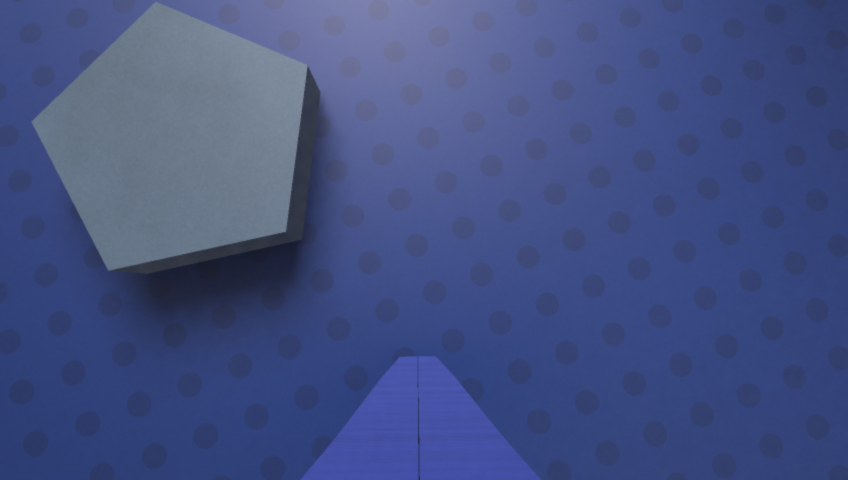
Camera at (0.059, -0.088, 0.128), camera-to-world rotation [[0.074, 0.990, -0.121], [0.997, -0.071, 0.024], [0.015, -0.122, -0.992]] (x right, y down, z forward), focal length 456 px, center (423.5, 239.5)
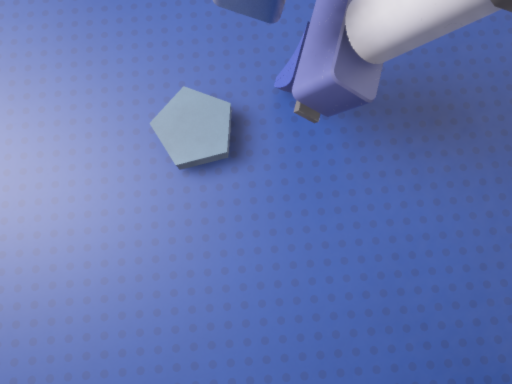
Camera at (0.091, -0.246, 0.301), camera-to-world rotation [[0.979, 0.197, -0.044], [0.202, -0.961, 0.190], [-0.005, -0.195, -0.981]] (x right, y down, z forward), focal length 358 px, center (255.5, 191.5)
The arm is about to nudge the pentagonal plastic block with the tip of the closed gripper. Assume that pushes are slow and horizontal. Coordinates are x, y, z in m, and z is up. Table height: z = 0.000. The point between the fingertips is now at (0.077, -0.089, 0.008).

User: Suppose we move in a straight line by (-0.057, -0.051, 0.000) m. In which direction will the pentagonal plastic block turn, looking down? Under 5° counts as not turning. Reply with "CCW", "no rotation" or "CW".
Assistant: no rotation

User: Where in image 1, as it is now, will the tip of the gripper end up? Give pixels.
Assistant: (212, 163)

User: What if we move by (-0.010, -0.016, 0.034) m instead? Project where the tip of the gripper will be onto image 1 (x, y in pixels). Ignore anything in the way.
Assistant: (325, 345)

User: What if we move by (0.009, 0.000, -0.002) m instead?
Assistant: (420, 397)
